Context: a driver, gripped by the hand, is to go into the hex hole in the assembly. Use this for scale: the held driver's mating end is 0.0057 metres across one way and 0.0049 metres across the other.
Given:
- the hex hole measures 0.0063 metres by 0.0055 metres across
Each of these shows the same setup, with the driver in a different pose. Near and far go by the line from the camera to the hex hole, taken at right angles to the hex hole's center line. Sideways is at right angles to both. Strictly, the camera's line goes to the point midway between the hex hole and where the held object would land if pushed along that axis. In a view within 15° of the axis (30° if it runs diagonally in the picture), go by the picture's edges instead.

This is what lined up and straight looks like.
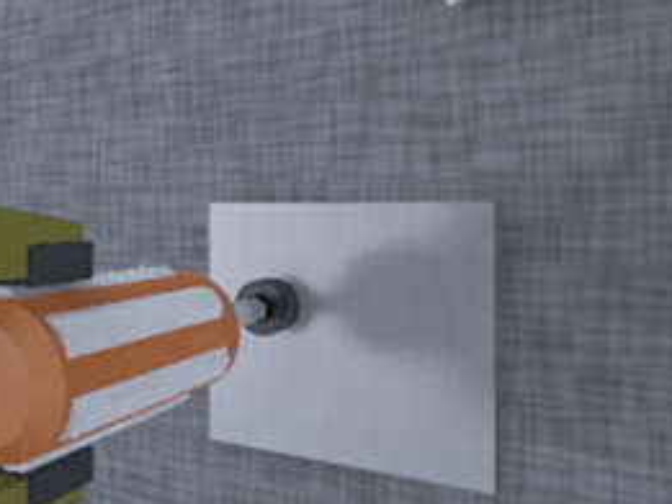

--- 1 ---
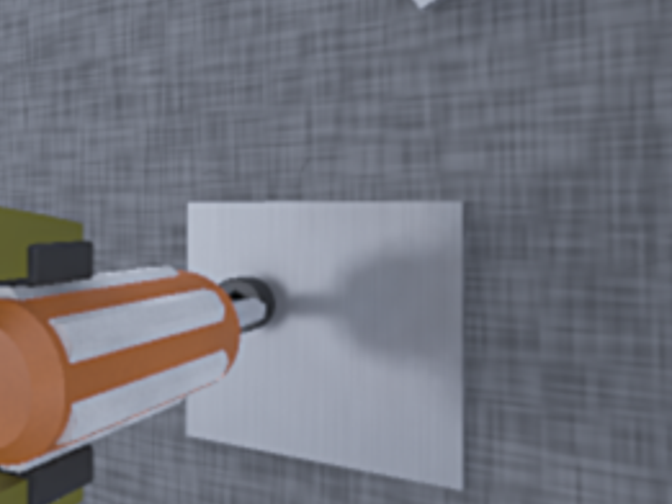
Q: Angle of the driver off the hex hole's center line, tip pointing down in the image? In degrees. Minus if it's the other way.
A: -1
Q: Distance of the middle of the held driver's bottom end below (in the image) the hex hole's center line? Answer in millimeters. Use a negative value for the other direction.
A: 1.8
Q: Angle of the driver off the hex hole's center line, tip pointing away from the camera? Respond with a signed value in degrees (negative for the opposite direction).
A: 0

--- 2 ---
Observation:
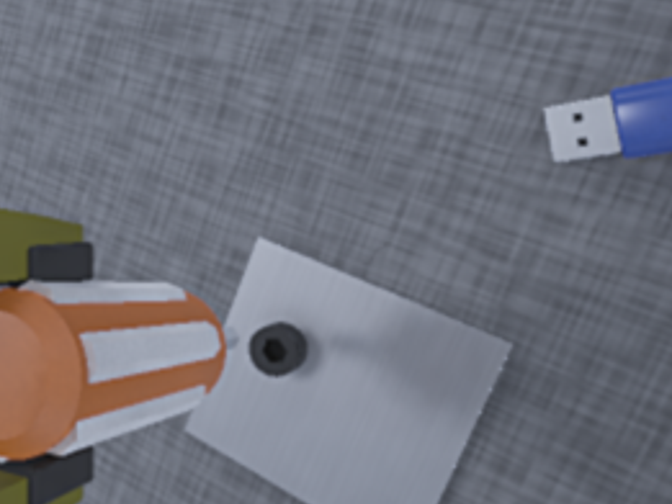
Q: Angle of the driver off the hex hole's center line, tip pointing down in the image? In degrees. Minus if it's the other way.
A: 4
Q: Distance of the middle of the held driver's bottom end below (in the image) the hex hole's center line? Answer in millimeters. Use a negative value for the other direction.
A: -7.3
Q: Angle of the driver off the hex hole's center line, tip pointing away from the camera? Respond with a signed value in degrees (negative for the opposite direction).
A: 5
